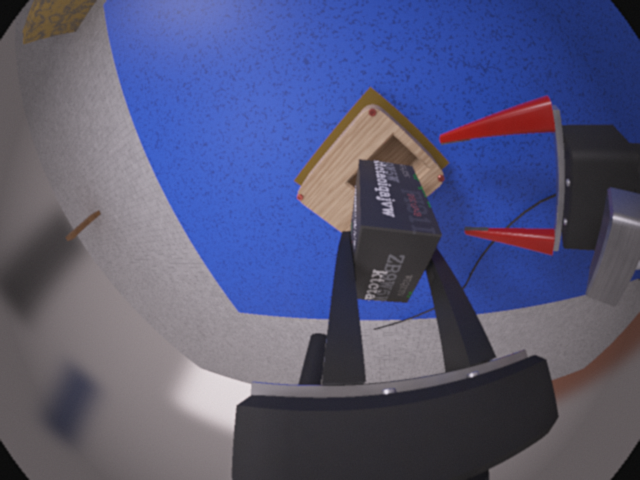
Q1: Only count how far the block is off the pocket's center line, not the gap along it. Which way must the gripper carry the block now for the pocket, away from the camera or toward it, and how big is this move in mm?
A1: Toward the camera, 5 mm.

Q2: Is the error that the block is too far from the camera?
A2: Yes

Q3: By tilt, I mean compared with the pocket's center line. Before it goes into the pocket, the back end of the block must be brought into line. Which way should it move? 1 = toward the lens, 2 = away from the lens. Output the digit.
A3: 1

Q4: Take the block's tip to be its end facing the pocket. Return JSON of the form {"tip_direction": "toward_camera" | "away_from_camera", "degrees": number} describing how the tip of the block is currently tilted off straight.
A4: {"tip_direction": "toward_camera", "degrees": 5}

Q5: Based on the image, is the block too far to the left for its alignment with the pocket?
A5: Yes

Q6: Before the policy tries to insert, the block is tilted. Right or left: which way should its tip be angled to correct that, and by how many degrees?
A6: Right, 4 degrees

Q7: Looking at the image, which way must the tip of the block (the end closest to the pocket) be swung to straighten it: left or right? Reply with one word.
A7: right

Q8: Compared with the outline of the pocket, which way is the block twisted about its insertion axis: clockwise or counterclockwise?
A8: It's twisted counterclockwise.
